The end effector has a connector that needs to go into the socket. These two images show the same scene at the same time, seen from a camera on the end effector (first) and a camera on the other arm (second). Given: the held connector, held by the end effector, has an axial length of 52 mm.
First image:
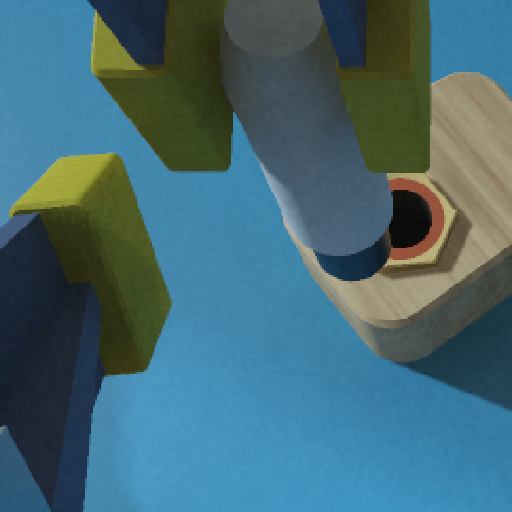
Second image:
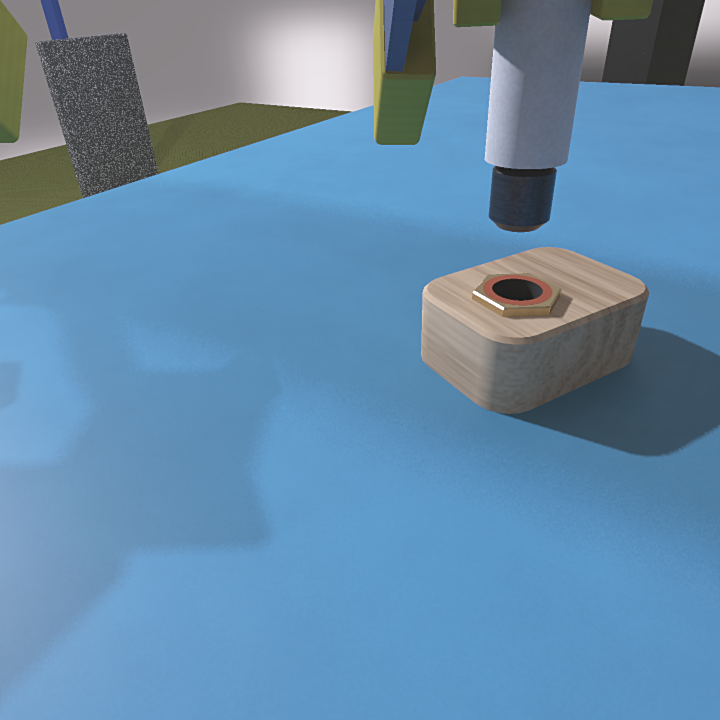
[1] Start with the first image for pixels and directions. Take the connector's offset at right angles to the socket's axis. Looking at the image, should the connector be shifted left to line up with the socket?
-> No
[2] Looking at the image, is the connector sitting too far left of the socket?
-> Yes
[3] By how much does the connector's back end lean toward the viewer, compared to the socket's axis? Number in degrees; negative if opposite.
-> -2
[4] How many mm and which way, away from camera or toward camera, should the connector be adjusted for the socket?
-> 18 mm away from the camera.
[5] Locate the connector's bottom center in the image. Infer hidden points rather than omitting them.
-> (354, 251)
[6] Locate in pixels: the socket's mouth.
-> (400, 218)
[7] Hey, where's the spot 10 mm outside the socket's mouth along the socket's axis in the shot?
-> (394, 193)
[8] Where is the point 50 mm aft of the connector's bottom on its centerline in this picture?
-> (279, 31)
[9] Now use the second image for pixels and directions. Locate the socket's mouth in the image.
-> (517, 289)
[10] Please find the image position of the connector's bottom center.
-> (517, 225)
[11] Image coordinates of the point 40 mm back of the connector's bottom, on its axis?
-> (542, 12)
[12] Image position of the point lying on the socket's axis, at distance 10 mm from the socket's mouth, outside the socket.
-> (521, 255)
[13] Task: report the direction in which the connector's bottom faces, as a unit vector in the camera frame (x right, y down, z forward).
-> [0.03, 0.85, 0.52]
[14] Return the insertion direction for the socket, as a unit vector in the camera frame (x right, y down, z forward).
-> [0.04, 0.83, 0.55]
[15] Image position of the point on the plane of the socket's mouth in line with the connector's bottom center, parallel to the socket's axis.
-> (506, 325)
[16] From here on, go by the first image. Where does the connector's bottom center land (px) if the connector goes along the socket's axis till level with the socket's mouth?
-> (376, 309)
